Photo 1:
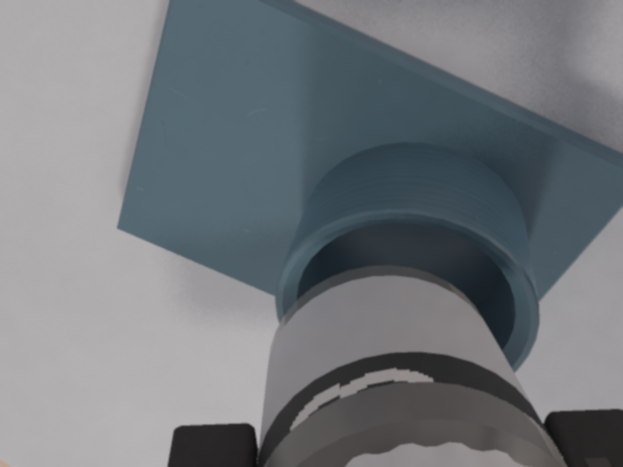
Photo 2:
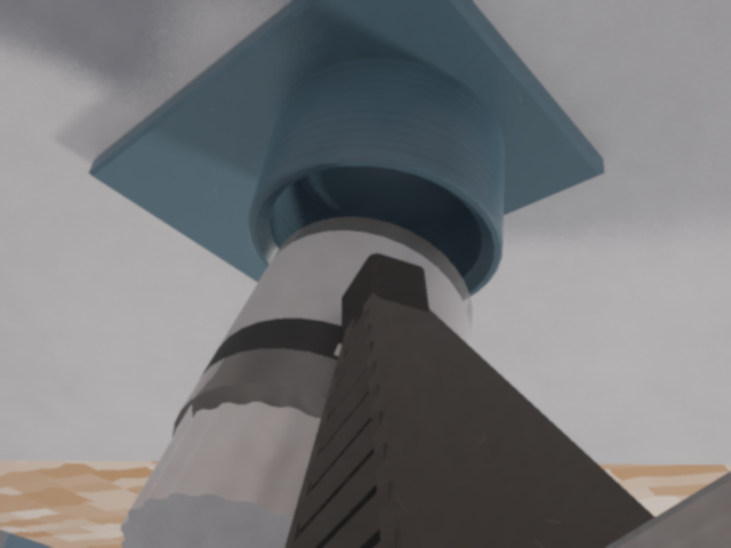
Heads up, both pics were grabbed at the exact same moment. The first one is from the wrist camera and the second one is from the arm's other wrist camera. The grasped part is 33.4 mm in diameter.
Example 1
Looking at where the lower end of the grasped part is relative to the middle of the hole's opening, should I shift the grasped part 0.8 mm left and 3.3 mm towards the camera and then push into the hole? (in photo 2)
Not yet. Swing the grasped part's rear end 9.2° right and 16.0° away from the camera, pivoting on its leading end. Then make that move, and push it straight in.
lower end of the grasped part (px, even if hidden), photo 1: [378, 360]
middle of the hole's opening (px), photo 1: [401, 321]
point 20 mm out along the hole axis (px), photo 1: [390, 423]
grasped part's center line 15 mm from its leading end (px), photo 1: [391, 423]
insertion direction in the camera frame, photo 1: [0.19, -0.56, 0.81]
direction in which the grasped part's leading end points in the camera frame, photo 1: [-0.01, -0.35, 0.94]
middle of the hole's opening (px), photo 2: [373, 249]
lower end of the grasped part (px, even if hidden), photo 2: [371, 297]
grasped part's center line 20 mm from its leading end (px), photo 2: [335, 386]
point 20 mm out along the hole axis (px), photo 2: [357, 357]
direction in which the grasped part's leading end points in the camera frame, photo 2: [0.26, -0.60, 0.76]
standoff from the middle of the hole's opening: 7.2 mm
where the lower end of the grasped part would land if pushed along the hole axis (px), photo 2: [376, 261]
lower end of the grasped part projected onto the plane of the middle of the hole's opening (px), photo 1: [383, 328]
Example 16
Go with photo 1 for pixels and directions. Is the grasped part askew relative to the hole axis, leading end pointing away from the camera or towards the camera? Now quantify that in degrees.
15.0° away
